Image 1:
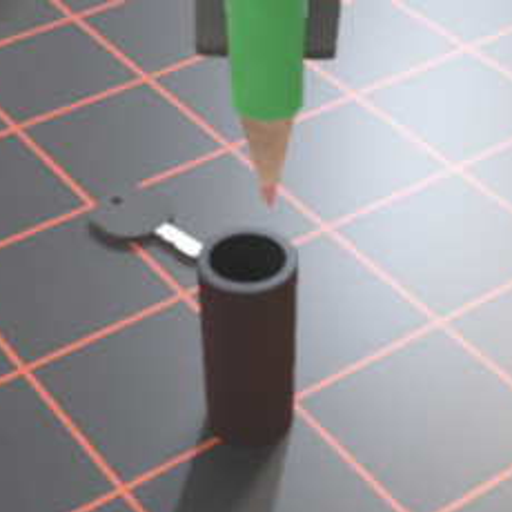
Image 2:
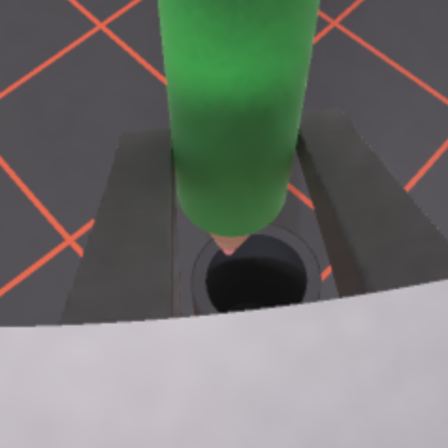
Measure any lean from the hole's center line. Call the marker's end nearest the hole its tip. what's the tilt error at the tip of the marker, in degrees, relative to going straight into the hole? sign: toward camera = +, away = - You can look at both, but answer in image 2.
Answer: -2°

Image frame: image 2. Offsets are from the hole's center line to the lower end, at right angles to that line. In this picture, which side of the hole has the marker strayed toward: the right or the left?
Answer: It has strayed toward the left.

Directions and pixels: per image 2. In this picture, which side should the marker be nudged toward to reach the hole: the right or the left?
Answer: It should be nudged toward the right.
